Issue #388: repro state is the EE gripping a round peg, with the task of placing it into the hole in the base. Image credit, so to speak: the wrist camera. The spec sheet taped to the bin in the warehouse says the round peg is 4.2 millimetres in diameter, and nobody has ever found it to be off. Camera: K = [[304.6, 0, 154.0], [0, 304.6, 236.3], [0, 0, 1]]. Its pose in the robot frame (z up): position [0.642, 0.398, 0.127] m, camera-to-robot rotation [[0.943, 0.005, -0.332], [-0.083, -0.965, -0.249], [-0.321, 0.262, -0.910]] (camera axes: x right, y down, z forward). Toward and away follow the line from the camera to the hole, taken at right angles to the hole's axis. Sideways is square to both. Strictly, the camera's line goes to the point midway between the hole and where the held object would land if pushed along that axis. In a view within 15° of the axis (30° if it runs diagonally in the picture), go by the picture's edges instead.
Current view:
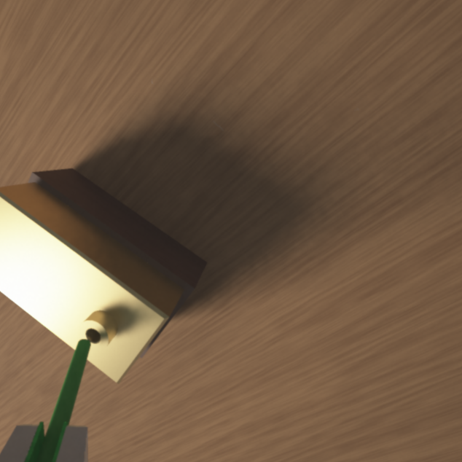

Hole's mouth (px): x=93, y=336
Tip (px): x=84, y=344
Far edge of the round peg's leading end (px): x=80, y=349
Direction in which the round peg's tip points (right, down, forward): [-0.02, -0.31, 0.95]
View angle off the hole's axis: 45°
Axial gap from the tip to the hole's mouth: 2.4 mm
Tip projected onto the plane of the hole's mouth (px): x=88, y=339
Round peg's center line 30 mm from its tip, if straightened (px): x=11, y=424
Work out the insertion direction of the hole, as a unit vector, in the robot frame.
[0.00, 0.00, -1.00]
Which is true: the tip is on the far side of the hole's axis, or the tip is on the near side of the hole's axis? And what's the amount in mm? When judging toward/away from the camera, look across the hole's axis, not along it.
Far side, 2.6 mm
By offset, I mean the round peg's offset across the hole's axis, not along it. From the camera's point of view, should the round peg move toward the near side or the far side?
Toward the near side.
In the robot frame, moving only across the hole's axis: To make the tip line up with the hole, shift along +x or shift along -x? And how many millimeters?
+x, 2.0 mm
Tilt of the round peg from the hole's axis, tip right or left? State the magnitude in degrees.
Left, 17°
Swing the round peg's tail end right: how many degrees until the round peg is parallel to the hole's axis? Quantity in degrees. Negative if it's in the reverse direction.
-17
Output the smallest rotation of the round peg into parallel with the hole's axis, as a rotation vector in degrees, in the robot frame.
[-4, -19, 0]
